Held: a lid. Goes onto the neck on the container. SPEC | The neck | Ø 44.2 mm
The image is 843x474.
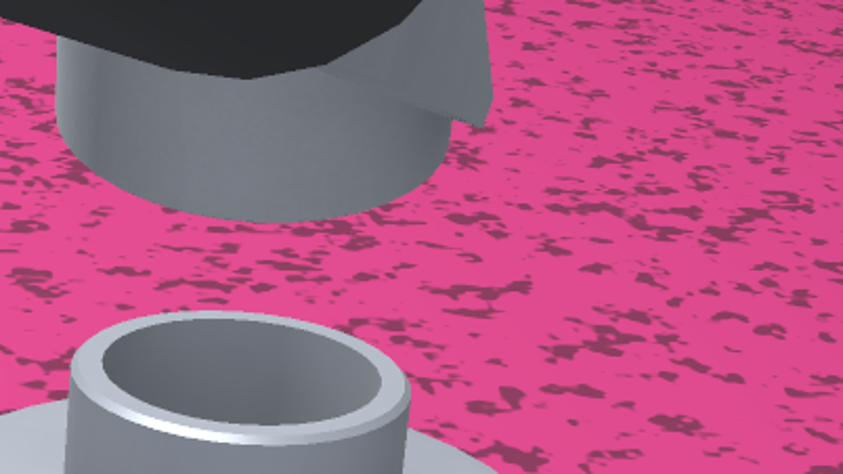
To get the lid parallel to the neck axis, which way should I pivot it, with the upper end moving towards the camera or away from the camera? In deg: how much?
away, 14 degrees
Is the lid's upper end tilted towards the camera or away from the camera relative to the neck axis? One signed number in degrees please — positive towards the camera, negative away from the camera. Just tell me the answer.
14
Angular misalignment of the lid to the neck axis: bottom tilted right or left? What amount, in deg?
0 degrees
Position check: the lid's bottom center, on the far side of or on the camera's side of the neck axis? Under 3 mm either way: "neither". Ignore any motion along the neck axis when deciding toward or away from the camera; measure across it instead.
neither
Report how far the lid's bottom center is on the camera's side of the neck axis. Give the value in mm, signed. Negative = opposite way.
-2
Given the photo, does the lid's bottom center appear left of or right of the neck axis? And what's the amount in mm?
left, 1 mm
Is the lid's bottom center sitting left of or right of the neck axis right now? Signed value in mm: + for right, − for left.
-1
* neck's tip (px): (242, 369)
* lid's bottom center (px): (253, 119)
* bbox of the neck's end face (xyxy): [78, 311, 403, 435]
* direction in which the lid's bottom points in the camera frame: [-0.08, 0.83, 0.55]
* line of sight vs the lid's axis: 61 degrees
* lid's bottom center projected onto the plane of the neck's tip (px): (232, 361)
